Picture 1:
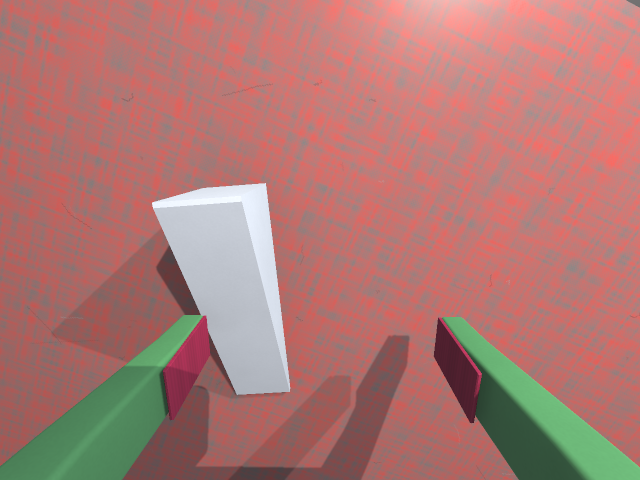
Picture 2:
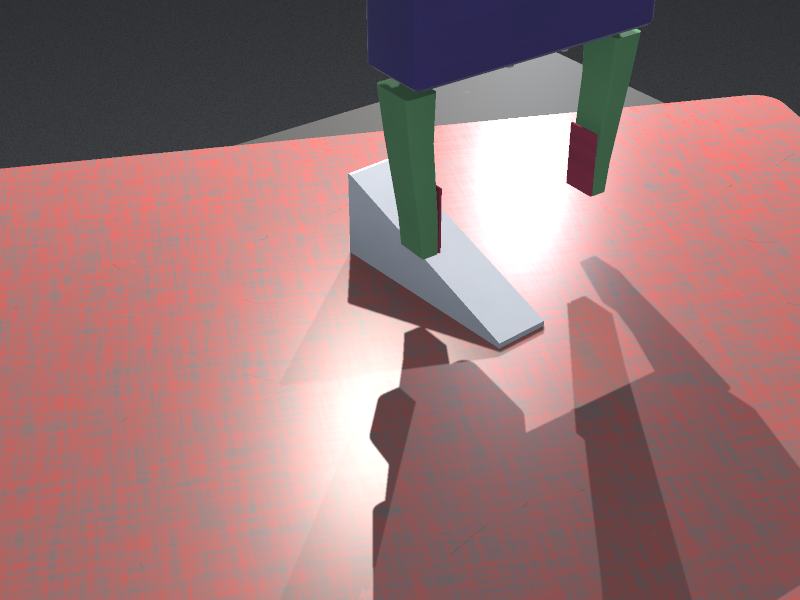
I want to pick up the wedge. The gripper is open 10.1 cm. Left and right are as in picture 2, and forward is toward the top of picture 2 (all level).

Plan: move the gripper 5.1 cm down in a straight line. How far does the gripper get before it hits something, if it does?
About 0.3 cm
